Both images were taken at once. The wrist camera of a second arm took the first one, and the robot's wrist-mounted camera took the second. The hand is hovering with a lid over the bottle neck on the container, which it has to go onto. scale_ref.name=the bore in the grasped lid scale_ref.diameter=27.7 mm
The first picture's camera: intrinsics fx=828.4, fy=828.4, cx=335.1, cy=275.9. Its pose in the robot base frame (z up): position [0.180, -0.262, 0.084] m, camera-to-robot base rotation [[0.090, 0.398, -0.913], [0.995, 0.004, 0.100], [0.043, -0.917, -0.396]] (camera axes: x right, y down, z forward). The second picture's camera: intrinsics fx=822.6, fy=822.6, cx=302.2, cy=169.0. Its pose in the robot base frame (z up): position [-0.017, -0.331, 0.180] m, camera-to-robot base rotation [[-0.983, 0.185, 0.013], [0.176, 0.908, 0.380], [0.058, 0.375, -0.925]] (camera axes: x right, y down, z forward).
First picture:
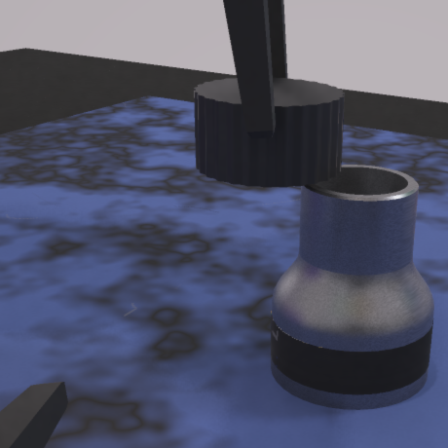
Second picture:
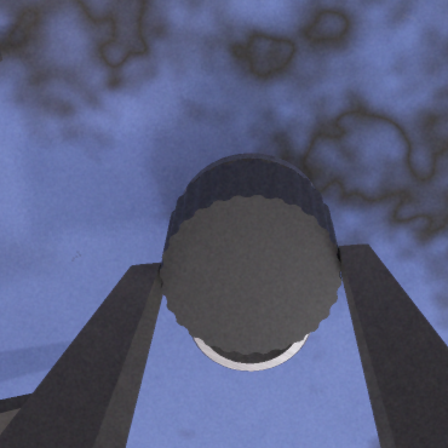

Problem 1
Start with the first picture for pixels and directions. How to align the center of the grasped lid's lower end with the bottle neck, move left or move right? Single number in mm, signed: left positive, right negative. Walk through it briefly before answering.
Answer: Leading end at (268, 165), bottle neck at (359, 180)
Gap along the axis ≈ 1.7 mm
Pushed straight on, it lands at (268, 173)
Its miss has a component of 91.2 px left
Scale that way ≈ 4.41 px/mm
Offset = 91.2 / 4.41 = 20.7 mm
Answer: -20.7
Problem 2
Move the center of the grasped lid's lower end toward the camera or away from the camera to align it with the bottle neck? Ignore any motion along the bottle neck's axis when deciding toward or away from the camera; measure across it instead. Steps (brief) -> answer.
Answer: The first picture: leading end at (268, 165), bottle neck at (359, 180)
The second picture: leading end at (251, 235), bottle neck at (250, 320)
Let g be the gap along the axis, d the offset away from the first picture's camera, and s the offset to the right in the first picture
s ≈ -20.7 mm
In the first picture it looks 2.1 mm out along the axis: 0.96 g + 0.29 d + 0.02 s = 2.1
In the second picture it looks 0.1 mm across the axis (right is positive): 0.99 d + 0.12 s = 0.1
Solving: g = 1.8 mm, d = 2.6 mm
Answer: toward
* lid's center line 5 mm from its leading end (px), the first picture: (269, 144)
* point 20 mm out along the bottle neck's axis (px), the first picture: (365, 91)
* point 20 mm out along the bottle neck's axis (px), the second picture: (250, 378)
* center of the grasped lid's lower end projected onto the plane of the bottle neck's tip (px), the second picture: (251, 231)
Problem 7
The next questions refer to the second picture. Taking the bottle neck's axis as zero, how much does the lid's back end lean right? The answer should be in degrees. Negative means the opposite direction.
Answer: 0
